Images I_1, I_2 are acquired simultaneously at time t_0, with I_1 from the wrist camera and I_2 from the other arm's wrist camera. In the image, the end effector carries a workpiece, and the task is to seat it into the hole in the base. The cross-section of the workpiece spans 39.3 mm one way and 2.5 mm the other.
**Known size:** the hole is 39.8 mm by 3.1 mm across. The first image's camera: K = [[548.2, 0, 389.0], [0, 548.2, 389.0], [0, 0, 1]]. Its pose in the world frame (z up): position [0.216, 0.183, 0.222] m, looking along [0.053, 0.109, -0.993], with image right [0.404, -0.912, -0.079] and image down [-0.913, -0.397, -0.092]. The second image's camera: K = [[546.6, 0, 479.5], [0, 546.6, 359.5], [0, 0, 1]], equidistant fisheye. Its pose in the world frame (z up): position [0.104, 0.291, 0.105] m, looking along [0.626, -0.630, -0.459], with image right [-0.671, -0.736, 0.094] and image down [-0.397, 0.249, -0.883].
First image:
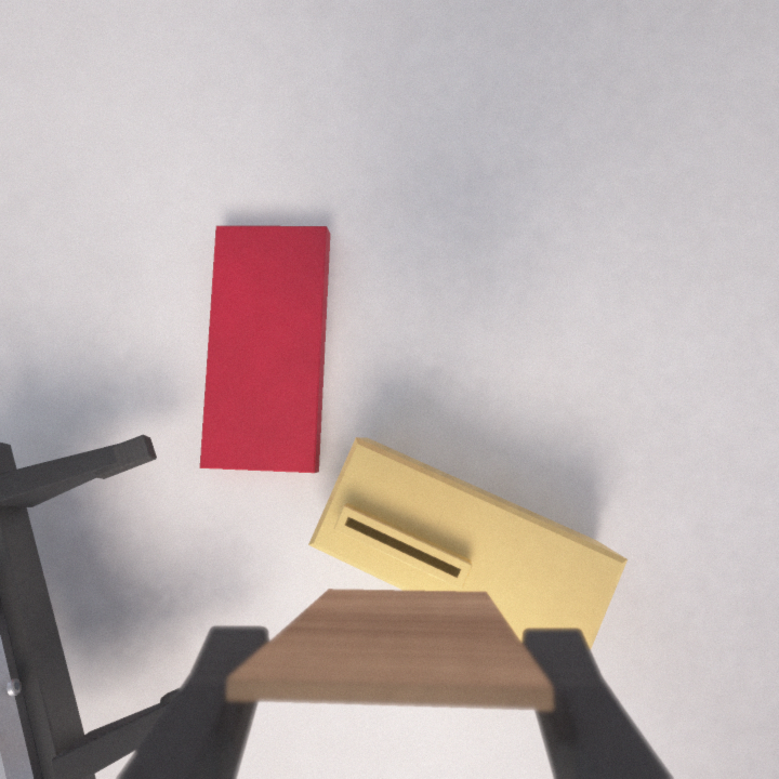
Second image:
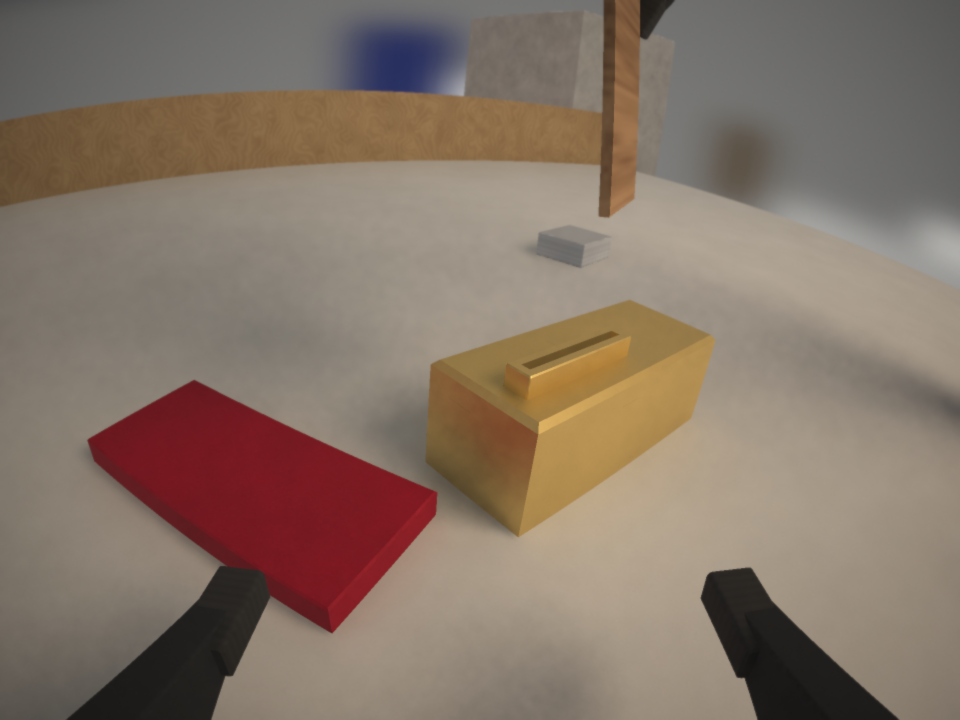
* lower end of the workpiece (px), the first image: (406,595)
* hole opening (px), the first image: (402,546)
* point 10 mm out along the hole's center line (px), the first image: (400,553)
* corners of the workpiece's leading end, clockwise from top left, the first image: (328,588), (486,591), (486,602), (328,599)
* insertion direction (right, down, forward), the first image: [0.08, 0.09, 0.99]
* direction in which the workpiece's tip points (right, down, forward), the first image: [0.06, 0.20, 0.98]
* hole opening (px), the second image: (575,348)
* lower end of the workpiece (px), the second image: (618,206)
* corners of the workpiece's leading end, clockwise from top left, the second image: (598,216), (625,198), (634,199), (609,217)
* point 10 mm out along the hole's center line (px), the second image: (581,314)
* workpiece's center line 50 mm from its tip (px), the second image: (624,11)
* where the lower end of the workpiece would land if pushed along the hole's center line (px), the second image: (592,347)
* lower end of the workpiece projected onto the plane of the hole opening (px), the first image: (412,560)
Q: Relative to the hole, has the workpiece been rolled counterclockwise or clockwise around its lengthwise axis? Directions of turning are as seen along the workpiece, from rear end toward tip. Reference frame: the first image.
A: counterclockwise
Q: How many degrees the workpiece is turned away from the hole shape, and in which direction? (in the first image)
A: 24° counterclockwise
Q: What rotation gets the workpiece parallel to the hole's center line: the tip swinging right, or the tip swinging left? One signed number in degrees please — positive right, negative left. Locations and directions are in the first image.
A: 1
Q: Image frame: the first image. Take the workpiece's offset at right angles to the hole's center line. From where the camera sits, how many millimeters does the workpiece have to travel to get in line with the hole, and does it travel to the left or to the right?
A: 3.4 mm, to the left
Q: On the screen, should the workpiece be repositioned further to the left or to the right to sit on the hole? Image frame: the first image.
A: It should be repositioned further to the left.
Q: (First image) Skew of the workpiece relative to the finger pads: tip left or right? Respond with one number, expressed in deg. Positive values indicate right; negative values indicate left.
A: 3
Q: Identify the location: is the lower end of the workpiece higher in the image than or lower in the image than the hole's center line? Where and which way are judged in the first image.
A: lower
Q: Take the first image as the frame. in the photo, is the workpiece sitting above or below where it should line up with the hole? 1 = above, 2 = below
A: 2
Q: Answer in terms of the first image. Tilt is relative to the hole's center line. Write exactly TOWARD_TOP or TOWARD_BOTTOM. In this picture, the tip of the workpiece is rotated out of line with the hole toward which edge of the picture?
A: TOWARD_BOTTOM
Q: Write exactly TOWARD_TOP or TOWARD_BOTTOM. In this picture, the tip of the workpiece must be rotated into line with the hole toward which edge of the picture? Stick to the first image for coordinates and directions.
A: TOWARD_TOP
